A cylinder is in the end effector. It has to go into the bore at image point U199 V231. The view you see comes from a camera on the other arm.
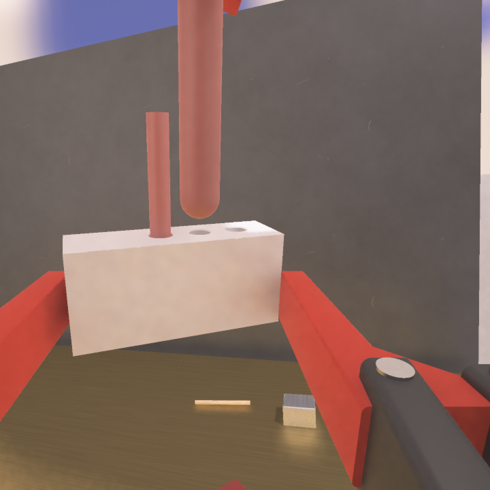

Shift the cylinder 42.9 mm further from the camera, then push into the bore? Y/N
Yes. It's already straight, so go ahead.
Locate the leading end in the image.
(199, 217)
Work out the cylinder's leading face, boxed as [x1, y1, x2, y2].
[190, 216, 208, 219]
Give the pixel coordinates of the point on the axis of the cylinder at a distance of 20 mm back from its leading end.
(200, 40)
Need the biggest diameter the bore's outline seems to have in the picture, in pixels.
22 px
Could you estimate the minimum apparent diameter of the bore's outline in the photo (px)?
5 px
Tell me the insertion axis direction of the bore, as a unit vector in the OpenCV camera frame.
[0.00, 0.96, 0.28]
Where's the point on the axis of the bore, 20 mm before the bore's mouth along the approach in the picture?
(199, 146)
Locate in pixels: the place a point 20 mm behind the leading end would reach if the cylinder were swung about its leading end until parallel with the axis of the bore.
(200, 40)
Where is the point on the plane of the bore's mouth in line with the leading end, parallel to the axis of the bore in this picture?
(199, 311)
